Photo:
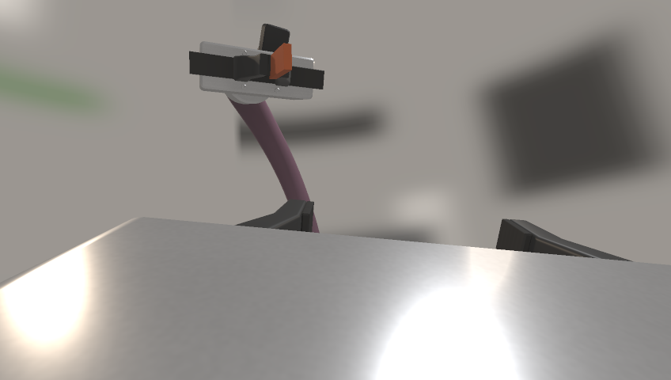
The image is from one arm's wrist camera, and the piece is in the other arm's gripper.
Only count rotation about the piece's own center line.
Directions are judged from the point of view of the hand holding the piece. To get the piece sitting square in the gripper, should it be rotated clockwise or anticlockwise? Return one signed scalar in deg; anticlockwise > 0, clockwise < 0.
4
